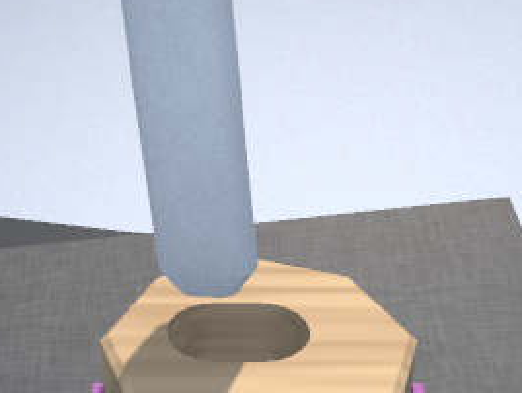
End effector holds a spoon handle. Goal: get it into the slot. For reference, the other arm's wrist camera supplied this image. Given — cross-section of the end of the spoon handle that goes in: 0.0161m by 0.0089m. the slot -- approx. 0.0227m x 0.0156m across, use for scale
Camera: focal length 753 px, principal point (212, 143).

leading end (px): (210, 288)
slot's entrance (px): (238, 330)
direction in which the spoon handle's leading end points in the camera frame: [0.11, 0.95, 0.30]
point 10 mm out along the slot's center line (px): (239, 276)
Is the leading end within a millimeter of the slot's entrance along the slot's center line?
no
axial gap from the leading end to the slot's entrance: 6 mm
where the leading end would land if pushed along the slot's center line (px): (210, 320)
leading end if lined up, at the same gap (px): (238, 297)
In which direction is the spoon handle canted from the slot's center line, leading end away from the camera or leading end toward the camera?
toward
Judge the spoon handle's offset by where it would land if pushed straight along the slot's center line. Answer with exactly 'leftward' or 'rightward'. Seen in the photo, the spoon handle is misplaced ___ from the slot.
leftward
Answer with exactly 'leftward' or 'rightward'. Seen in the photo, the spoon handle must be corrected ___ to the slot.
rightward
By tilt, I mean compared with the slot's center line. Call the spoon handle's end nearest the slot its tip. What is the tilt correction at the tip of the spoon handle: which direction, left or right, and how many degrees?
Left, 6°
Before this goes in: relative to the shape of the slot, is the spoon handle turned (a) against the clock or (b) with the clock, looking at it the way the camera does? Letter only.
b
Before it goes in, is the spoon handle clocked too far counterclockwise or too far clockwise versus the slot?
clockwise
